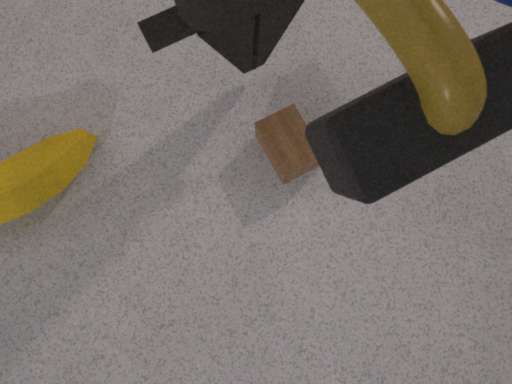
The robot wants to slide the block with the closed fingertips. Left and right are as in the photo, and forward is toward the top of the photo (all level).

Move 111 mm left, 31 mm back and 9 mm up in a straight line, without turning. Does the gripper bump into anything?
No
